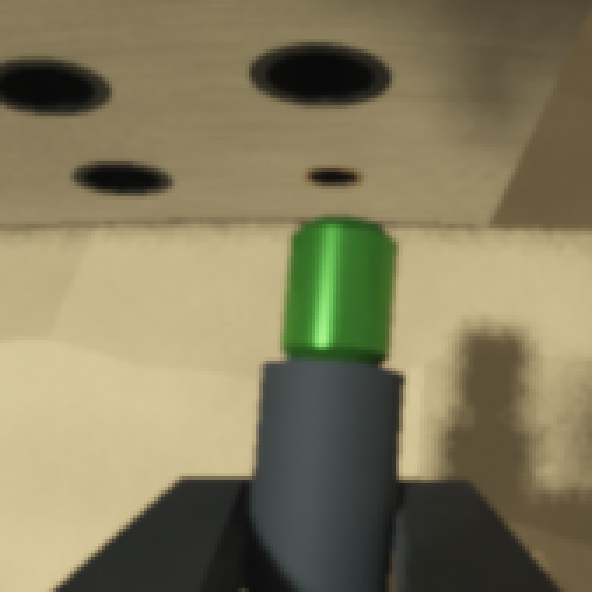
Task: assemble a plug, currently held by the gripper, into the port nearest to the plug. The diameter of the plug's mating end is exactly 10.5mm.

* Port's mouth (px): [320, 77]
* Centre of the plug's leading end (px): [345, 227]
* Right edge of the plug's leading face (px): [383, 230]
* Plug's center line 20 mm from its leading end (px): [328, 434]
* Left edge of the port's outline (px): [265, 75]
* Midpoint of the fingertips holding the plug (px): [325, 494]
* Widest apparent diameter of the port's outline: 110 px
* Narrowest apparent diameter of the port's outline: 49 px
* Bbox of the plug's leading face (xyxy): [307, 215, 383, 237]
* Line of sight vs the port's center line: 63°
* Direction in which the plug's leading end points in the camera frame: [0.07, -1.00, 0.02]
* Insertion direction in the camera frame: [0.03, -1.00, 0.02]
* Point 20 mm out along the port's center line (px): [309, 270]

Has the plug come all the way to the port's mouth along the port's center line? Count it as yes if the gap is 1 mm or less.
No
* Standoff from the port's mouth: 14.9 mm
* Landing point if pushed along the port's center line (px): [351, 89]

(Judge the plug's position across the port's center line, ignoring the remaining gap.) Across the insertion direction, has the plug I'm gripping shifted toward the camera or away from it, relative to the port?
It has shifted away from the camera.

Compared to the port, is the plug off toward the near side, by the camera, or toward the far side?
Toward the far side, 2.5 mm.

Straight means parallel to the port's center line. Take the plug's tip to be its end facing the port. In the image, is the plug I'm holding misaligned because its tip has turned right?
Yes

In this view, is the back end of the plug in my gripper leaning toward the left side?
Yes

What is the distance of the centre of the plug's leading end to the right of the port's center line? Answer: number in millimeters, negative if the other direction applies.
3.2

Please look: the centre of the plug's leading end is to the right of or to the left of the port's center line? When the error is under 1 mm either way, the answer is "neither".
Right
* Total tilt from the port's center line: 3°
